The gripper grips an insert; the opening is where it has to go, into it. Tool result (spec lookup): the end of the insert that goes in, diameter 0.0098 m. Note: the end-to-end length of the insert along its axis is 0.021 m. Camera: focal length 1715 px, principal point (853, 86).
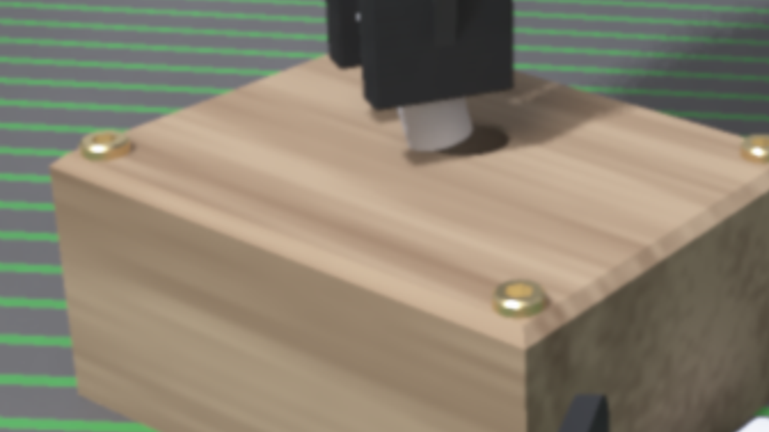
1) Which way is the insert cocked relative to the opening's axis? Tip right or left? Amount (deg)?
12° right
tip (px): (440, 136)
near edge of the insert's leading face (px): (440, 149)
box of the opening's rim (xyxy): [427, 122, 509, 154]
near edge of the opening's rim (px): (469, 154)
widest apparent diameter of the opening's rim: 82 px
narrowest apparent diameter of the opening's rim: 32 px
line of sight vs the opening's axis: 66°
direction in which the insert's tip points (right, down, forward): [0.15, 0.90, 0.41]
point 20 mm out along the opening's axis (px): (465, 15)
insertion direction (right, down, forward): [-0.06, 0.92, 0.38]
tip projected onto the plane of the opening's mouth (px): (440, 143)
